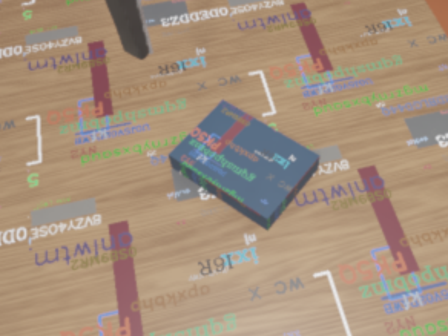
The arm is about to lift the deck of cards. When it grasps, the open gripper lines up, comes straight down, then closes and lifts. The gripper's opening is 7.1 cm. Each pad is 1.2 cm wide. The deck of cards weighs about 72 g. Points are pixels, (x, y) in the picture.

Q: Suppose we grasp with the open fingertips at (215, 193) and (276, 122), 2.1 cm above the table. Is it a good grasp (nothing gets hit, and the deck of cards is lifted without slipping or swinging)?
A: No
